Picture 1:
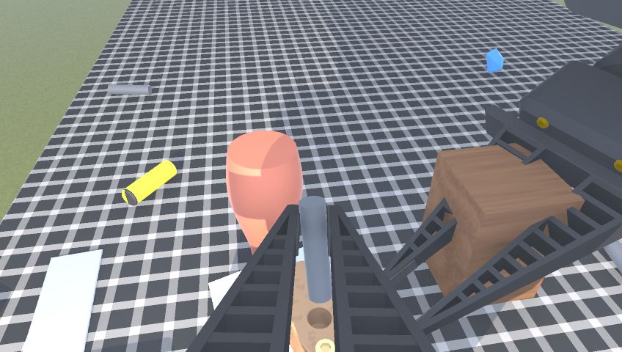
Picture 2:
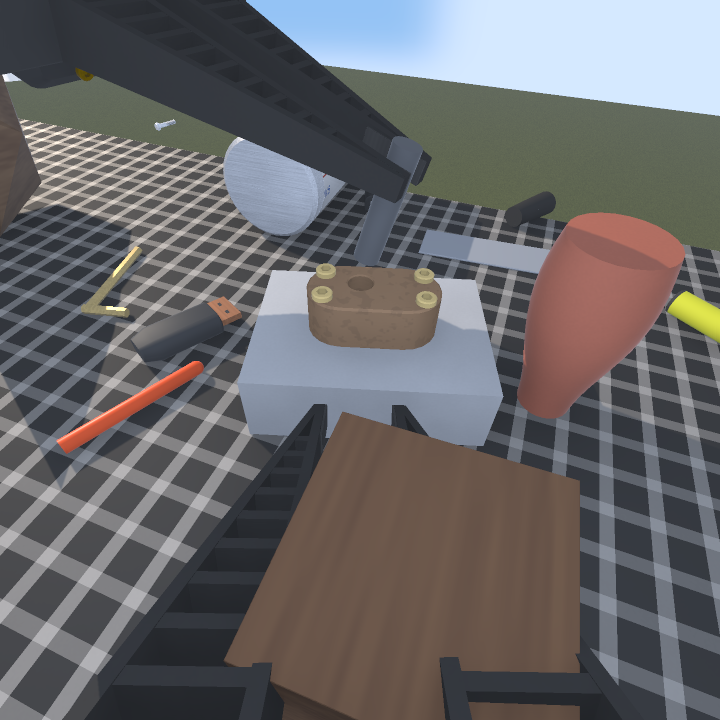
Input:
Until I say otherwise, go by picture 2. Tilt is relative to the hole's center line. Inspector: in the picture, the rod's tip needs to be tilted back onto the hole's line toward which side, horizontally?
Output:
Right

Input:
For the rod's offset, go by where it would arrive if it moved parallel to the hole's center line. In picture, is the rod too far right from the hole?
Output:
Yes

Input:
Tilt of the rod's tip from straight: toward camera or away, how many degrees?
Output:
Away, 2°

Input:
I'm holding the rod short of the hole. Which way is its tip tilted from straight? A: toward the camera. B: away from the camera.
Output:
B

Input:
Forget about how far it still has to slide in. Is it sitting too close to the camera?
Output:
Yes

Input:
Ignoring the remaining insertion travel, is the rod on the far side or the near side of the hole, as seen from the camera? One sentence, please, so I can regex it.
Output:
It is on the near side.
